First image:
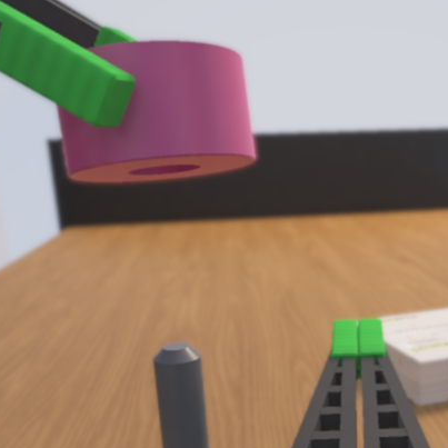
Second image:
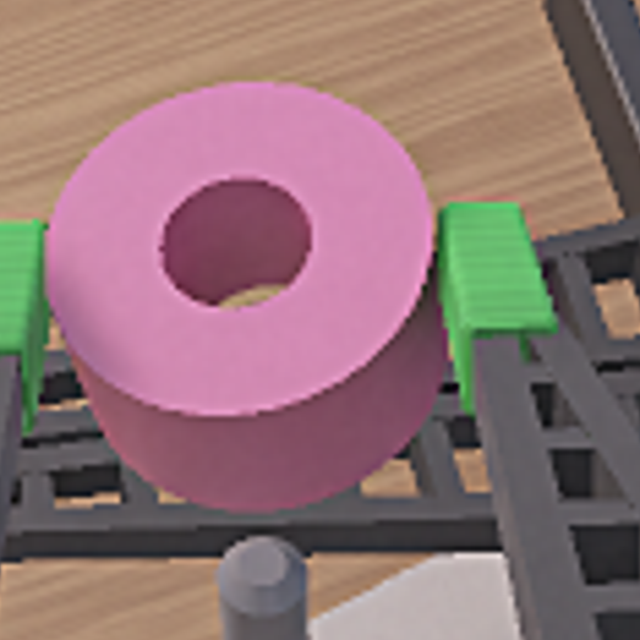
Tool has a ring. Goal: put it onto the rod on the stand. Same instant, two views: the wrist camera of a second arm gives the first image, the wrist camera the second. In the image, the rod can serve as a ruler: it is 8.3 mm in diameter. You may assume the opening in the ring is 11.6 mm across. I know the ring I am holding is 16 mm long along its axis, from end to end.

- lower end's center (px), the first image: [164, 170]
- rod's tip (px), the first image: [176, 346]
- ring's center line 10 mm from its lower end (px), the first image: [155, 105]
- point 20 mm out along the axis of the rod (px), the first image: [164, 231]
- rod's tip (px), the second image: [262, 564]
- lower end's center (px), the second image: [265, 348]
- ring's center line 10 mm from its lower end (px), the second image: [247, 283]
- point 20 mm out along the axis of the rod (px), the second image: [256, 435]
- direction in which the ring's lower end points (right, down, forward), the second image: [0.15, 0.52, 0.84]
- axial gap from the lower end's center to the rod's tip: 2.99 cm
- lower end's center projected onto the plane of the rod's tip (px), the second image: [273, 549]
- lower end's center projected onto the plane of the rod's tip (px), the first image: [181, 348]
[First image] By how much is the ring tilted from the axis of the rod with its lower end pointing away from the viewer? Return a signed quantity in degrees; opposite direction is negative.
-9
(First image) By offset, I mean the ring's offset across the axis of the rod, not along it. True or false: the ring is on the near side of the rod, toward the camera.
True
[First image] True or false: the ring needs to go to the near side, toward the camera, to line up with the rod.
False
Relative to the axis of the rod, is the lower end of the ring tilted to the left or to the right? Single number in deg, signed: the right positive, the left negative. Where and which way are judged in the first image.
3
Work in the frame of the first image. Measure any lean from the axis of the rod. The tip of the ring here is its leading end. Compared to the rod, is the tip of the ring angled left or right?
Right.
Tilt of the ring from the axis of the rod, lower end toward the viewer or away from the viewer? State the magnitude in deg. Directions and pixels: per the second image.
6 degrees away
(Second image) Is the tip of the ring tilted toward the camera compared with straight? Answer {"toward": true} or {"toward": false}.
{"toward": false}
